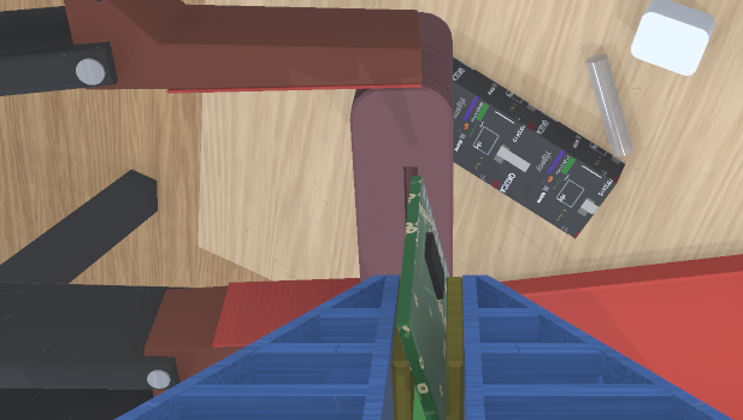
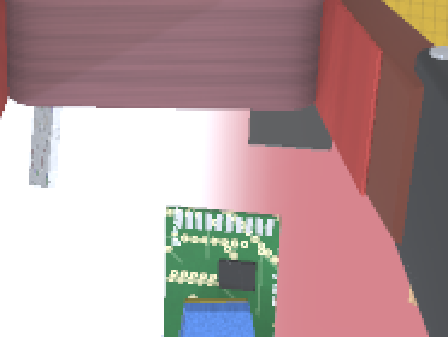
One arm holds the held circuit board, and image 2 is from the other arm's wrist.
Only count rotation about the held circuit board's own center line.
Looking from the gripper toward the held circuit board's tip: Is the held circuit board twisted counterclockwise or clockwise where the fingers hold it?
Counterclockwise

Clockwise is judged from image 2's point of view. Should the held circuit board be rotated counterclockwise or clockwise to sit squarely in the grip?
Counterclockwise
